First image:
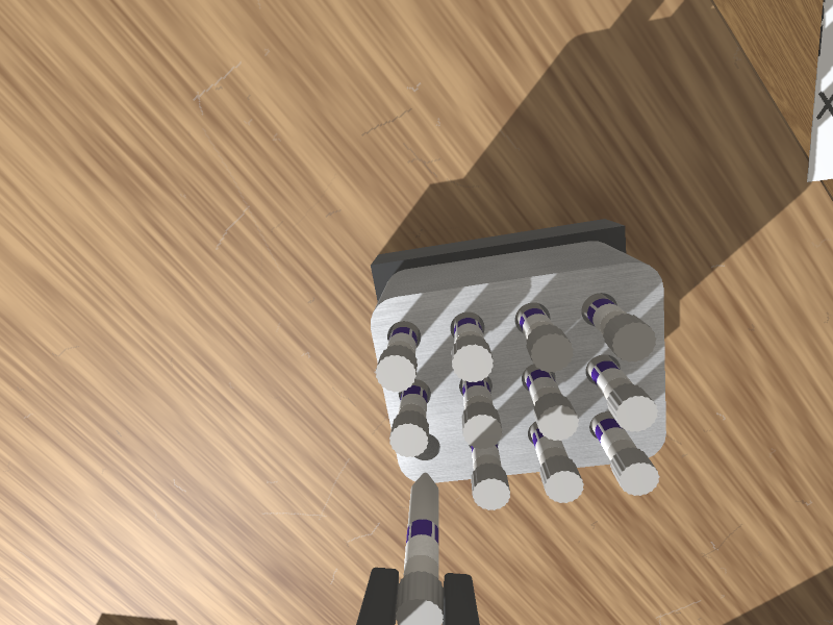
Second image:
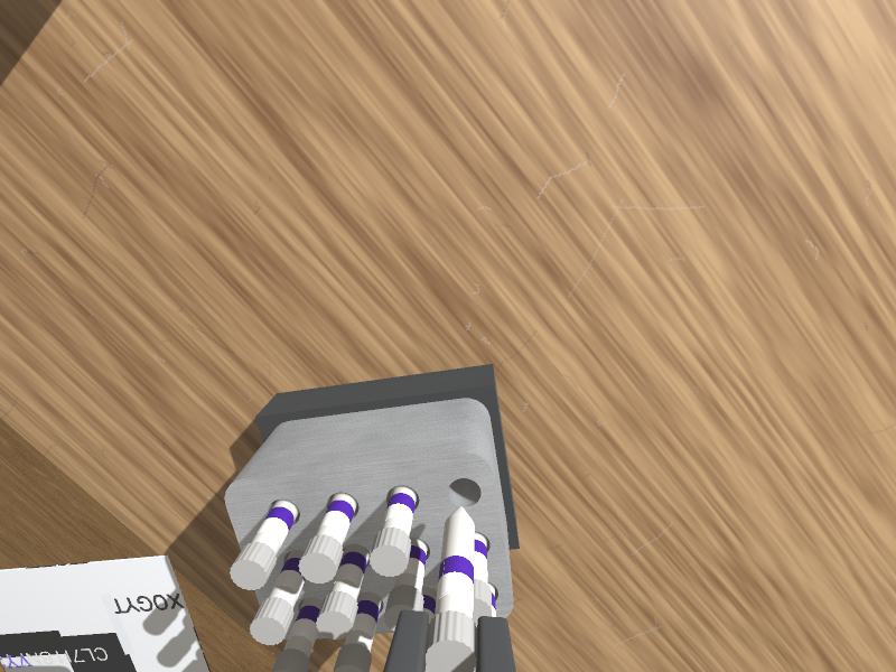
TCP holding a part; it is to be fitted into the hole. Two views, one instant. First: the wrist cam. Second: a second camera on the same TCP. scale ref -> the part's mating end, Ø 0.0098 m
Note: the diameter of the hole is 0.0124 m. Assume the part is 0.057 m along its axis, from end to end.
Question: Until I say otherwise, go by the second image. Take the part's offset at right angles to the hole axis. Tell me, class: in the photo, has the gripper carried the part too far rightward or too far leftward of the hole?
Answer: It has carried it too far leftward.

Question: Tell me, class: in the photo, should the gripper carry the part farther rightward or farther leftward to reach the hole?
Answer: It should carry it farther rightward.

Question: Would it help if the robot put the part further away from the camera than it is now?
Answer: Yes
